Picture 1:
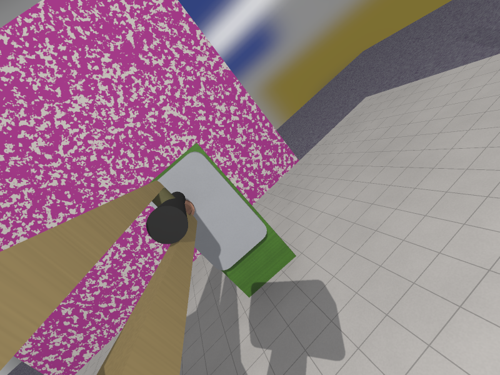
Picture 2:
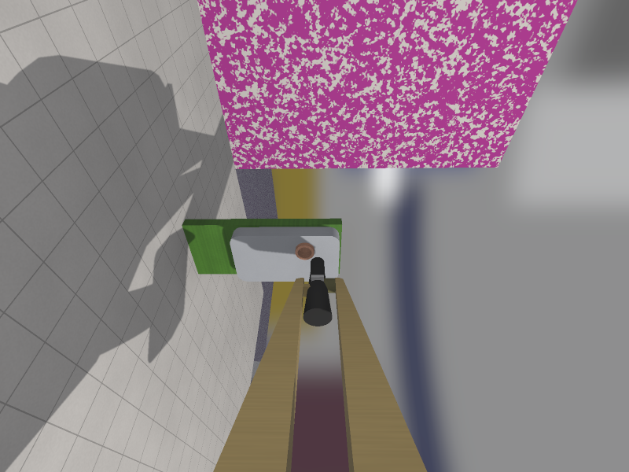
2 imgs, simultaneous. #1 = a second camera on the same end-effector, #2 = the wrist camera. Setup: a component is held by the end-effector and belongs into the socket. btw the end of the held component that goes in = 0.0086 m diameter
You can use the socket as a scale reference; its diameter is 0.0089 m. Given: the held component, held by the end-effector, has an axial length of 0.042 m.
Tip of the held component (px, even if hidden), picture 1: (177, 199)
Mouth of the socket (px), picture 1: (183, 211)
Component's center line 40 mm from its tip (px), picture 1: (168, 223)
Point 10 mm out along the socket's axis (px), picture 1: (182, 216)
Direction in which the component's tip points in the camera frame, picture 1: [-0.19, -0.19, 0.96]
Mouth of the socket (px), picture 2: (304, 252)
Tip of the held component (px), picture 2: (317, 261)
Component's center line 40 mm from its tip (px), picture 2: (317, 314)
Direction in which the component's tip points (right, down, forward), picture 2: [0.00, -0.62, 0.78]
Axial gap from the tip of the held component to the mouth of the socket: 4.9 mm
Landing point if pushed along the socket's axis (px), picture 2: (317, 256)
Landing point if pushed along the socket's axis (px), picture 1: (178, 197)
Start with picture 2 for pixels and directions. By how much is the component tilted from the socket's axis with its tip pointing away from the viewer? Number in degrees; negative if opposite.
0.0
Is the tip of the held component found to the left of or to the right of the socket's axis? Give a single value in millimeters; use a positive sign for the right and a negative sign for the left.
+8.2
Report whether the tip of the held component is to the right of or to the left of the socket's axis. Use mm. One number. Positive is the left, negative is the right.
-8.2
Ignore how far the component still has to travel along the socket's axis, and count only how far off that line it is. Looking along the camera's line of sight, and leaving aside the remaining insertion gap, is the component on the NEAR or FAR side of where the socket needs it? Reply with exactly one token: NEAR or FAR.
FAR
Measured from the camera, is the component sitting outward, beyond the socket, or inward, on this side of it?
Outward
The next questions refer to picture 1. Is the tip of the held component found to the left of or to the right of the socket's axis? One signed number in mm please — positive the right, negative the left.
-5.0
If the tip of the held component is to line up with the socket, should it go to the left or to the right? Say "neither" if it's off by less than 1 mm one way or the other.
Right
